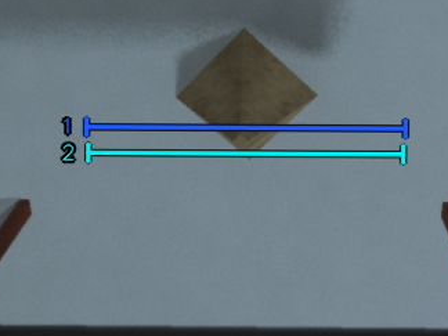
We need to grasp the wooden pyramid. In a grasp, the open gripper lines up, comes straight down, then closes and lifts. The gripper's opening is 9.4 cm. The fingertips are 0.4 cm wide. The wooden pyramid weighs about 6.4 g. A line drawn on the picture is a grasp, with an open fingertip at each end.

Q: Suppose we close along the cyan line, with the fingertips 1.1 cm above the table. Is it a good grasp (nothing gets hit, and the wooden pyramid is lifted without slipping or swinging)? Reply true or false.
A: false
